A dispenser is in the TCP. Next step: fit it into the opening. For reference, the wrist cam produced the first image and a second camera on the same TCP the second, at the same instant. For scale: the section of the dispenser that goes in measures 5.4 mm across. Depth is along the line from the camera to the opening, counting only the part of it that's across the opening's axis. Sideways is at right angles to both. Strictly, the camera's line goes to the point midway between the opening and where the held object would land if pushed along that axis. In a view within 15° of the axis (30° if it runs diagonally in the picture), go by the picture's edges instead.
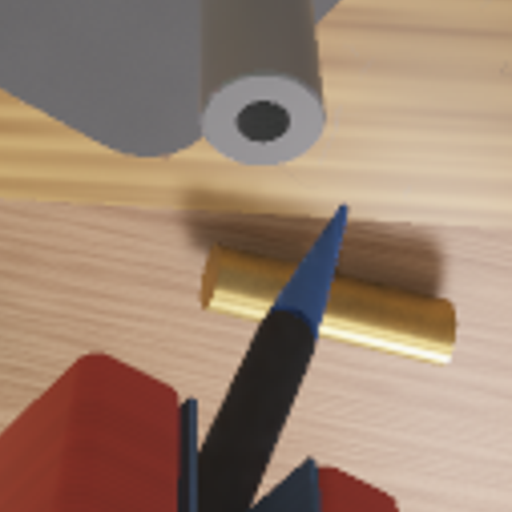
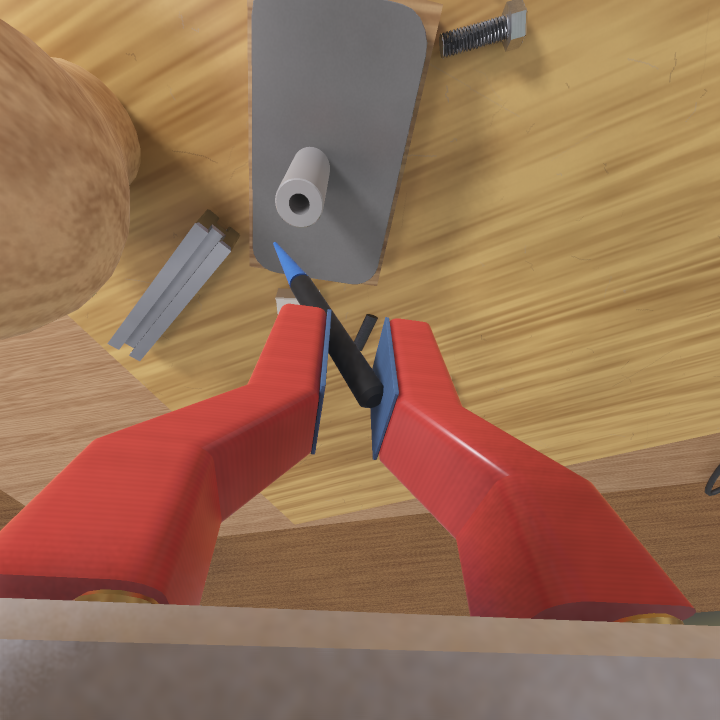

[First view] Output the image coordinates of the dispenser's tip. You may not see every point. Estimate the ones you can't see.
(344, 208)
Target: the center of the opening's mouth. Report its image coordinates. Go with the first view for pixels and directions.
(263, 121)
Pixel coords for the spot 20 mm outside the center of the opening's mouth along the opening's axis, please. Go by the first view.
(272, 263)
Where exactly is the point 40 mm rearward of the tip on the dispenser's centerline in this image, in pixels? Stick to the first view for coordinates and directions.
(230, 466)
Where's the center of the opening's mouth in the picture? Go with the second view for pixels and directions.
(299, 204)
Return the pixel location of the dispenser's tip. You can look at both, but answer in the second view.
(275, 243)
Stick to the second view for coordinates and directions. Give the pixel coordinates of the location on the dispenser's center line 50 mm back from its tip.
(345, 355)
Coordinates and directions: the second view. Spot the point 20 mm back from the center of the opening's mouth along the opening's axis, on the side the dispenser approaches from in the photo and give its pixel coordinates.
(291, 229)
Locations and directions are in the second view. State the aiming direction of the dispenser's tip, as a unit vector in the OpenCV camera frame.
[-0.43, -0.64, 0.63]
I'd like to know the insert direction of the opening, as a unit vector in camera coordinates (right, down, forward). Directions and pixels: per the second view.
[-0.01, -0.65, 0.76]
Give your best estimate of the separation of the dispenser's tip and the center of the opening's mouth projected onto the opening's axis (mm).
15.3 mm
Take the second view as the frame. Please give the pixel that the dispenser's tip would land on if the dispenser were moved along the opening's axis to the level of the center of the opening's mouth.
(282, 224)
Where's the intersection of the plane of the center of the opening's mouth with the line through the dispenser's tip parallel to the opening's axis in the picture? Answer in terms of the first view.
(331, 103)
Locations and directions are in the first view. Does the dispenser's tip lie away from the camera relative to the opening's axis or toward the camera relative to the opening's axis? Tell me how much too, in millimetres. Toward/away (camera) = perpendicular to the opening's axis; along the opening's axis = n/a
toward, 2.0 mm
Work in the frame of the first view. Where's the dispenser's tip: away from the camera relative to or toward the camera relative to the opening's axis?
toward
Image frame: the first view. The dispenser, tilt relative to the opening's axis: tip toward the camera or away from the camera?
away
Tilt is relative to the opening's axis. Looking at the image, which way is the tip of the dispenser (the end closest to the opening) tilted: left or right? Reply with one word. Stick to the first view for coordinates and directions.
right
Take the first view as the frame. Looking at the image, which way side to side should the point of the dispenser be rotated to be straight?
Left
